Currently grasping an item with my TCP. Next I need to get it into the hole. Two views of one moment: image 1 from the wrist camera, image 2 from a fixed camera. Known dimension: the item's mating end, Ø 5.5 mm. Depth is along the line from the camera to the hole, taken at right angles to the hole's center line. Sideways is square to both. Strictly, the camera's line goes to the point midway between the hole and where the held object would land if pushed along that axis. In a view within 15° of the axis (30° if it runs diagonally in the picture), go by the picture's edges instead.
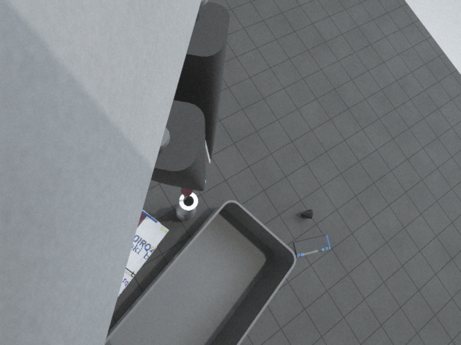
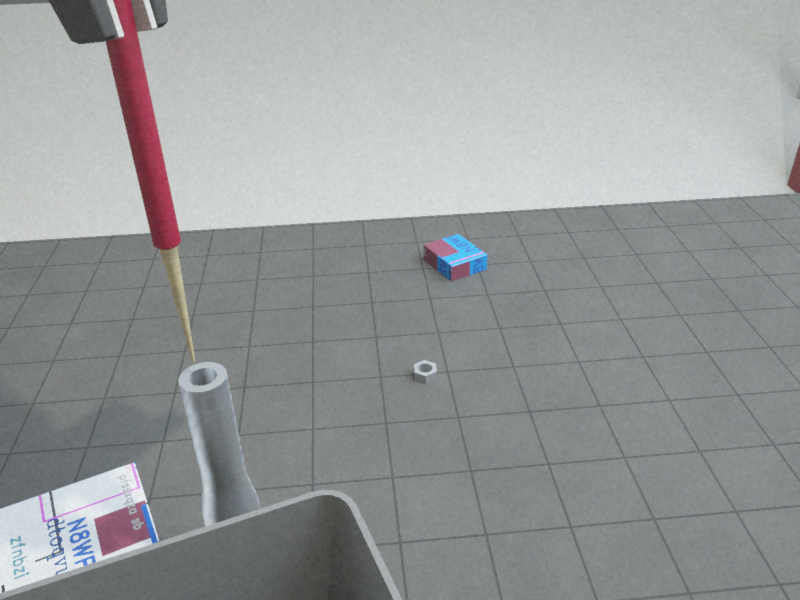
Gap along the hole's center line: 5.5 mm
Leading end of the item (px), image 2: x=193, y=360
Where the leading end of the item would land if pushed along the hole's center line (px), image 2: x=196, y=373
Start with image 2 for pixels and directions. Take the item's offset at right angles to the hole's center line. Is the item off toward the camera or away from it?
away
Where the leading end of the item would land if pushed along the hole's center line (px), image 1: x=184, y=200
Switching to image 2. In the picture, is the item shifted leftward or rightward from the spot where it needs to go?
It's shifted leftward.
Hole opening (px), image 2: x=202, y=376
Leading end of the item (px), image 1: x=185, y=199
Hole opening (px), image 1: x=188, y=200
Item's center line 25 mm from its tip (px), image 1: x=185, y=195
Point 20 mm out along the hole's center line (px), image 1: x=189, y=197
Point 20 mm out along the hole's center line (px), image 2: x=192, y=331
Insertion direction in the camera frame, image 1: [-0.19, 0.23, 0.95]
